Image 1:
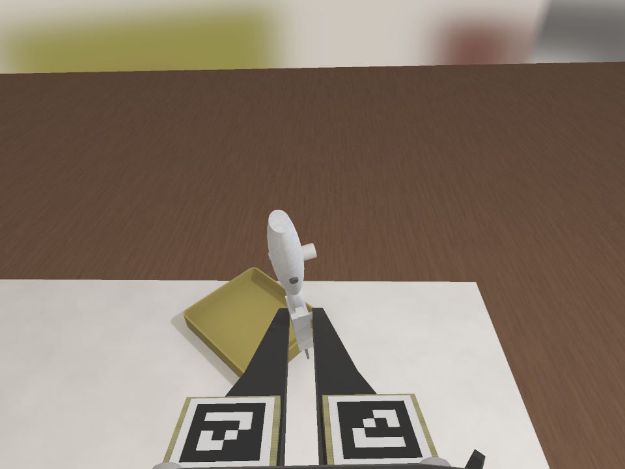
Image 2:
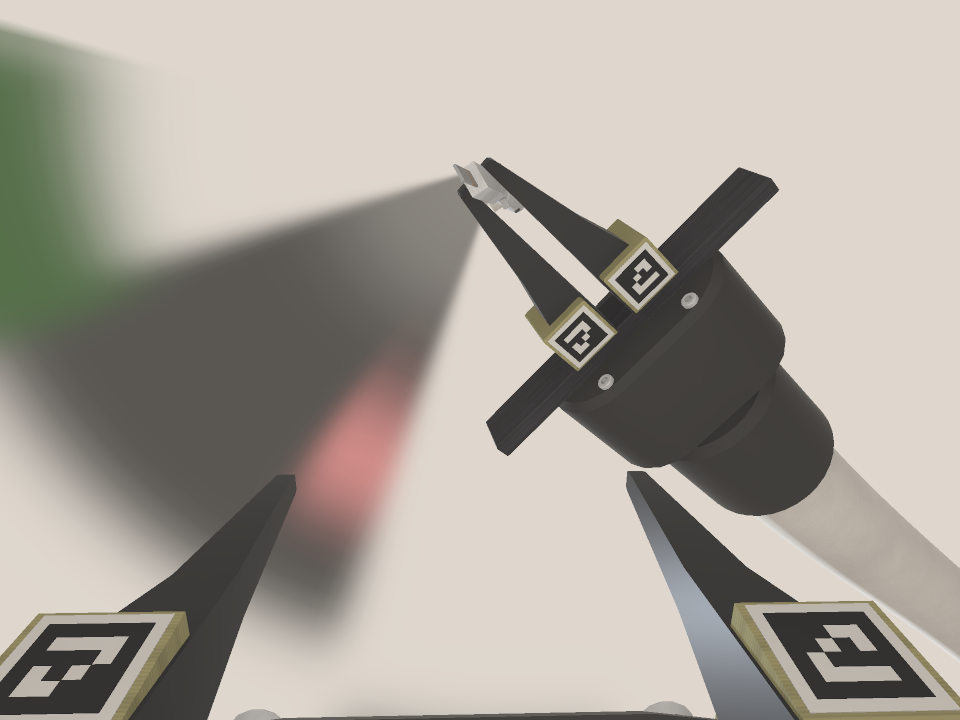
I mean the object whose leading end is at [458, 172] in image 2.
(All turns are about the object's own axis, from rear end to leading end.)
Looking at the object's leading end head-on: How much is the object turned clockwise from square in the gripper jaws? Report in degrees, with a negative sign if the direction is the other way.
16
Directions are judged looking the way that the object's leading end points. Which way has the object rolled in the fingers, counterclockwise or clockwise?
counterclockwise
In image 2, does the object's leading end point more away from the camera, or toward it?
toward
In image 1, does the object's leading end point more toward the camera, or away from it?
away
